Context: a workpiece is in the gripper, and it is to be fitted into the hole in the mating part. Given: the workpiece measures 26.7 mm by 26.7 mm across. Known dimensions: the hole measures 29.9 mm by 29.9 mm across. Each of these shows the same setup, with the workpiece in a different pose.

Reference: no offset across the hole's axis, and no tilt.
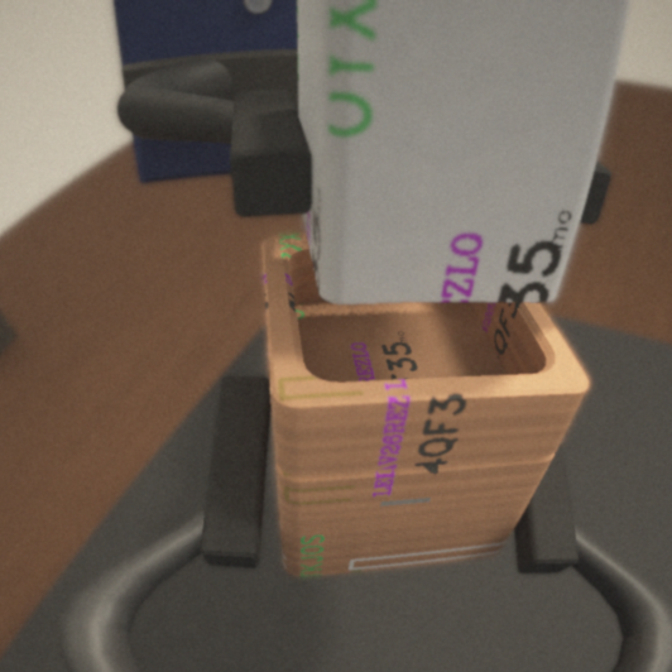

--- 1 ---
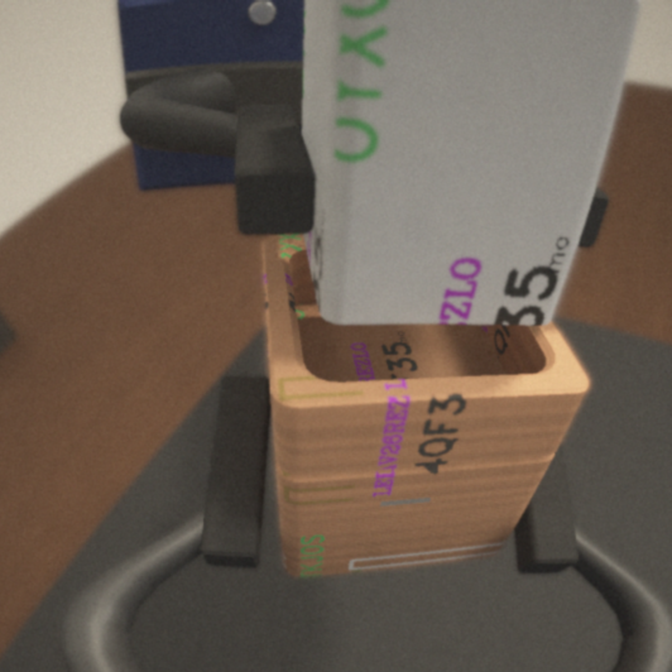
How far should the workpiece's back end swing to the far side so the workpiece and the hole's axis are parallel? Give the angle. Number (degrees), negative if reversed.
-1
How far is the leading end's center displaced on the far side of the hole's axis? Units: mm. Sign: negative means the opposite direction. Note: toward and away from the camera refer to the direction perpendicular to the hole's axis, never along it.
-0.5
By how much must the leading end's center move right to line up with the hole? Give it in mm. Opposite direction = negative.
-0.2
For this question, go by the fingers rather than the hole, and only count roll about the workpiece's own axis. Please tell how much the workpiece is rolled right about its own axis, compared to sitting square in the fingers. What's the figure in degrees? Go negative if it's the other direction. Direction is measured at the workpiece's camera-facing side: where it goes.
0
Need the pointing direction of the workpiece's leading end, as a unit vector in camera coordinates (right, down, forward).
[-0.01, 0.65, 0.76]

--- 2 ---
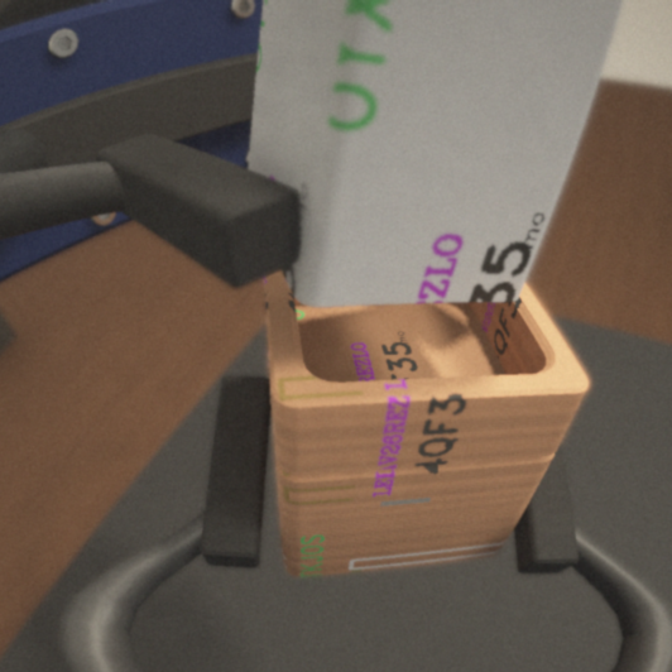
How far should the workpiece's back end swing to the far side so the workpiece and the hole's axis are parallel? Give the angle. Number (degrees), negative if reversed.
-2
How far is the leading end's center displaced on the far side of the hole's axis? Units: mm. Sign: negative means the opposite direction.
-1.8
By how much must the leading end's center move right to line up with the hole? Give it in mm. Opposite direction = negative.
+5.0
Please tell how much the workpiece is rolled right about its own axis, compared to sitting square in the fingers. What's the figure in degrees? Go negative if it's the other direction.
-23
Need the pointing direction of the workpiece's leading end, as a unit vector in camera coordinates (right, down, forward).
[-0.11, 0.65, 0.75]

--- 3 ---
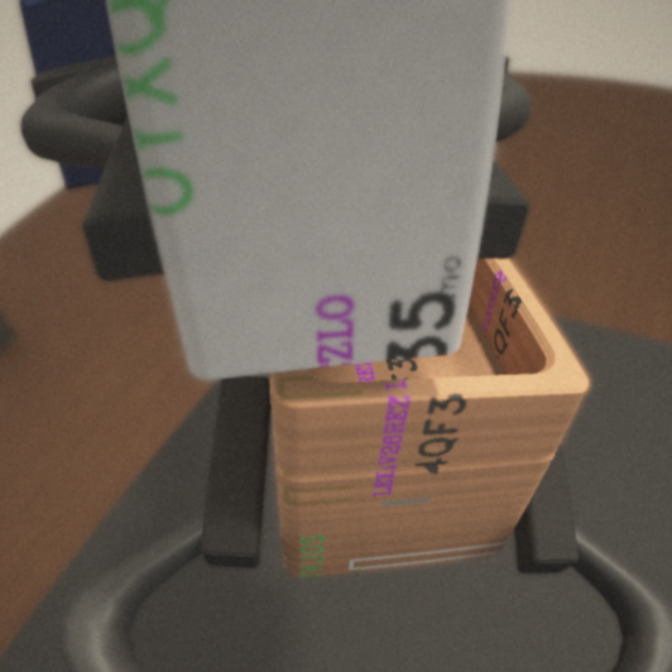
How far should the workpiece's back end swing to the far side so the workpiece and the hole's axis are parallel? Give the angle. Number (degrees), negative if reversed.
+2
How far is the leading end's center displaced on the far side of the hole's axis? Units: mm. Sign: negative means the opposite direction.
-8.9
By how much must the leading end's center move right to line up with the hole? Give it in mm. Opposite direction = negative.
+11.7
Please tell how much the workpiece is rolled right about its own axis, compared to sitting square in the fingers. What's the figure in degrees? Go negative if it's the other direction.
0
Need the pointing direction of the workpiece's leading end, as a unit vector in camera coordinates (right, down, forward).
[0.05, 0.62, 0.78]

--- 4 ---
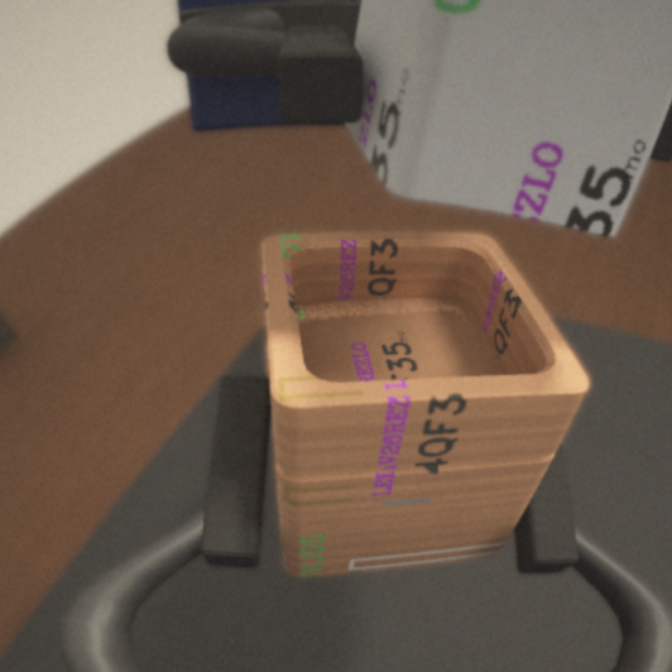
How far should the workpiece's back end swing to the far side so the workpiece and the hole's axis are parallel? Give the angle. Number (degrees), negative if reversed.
-2
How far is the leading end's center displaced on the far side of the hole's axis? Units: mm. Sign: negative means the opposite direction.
+2.3
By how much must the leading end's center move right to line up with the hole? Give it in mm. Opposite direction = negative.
-5.0
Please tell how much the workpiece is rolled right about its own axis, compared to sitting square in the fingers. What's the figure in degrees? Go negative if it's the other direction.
+7
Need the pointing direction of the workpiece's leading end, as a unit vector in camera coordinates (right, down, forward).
[-0.11, 0.64, 0.76]

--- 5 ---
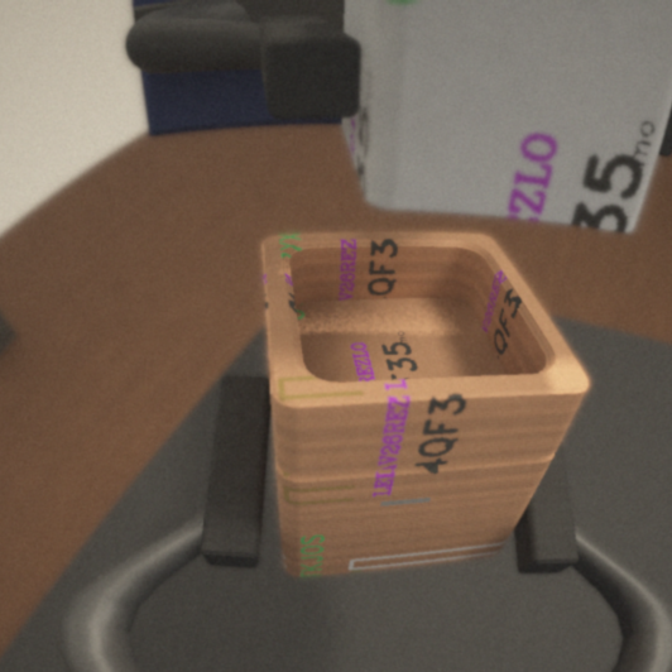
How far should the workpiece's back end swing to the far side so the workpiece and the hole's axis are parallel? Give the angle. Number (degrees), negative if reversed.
0
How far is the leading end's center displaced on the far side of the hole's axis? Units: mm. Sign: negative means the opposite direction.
-2.0
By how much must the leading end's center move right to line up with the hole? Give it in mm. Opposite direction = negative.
-5.2
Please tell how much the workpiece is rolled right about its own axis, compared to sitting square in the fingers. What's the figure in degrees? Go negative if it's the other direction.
-4
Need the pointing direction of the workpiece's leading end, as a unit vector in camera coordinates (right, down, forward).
[0.01, 0.64, 0.77]

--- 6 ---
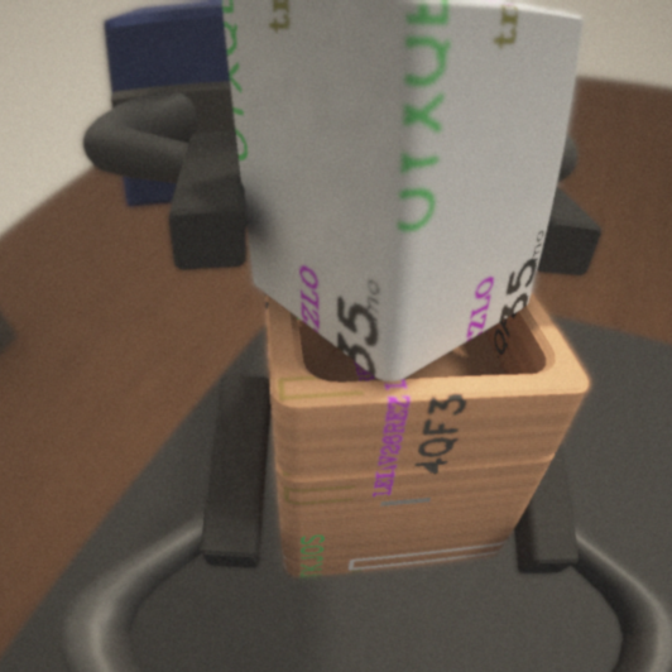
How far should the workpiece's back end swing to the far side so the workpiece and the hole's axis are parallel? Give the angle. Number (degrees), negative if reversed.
+1
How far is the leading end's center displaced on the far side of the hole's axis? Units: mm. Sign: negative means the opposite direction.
-0.9
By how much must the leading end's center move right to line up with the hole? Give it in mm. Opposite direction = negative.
+2.5
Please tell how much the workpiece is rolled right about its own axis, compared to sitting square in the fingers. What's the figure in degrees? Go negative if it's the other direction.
+32
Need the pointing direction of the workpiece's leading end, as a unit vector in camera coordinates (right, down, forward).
[0.05, 0.64, 0.77]

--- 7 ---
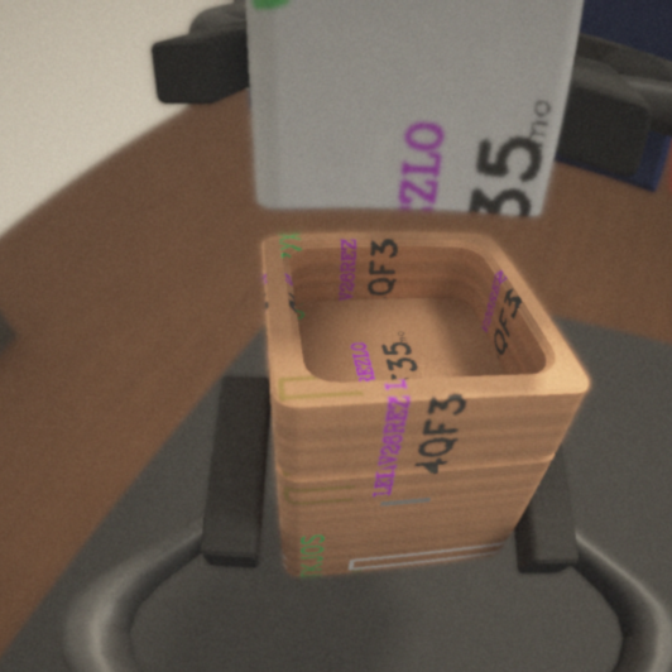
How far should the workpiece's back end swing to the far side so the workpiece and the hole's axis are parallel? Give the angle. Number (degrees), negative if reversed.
0
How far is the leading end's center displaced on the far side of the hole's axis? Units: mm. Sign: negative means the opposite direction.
-2.6
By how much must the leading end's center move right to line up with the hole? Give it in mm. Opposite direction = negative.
+4.8
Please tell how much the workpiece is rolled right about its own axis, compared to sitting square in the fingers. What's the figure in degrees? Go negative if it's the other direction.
+25
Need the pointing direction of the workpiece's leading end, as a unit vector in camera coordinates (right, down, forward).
[0.01, 0.64, 0.77]
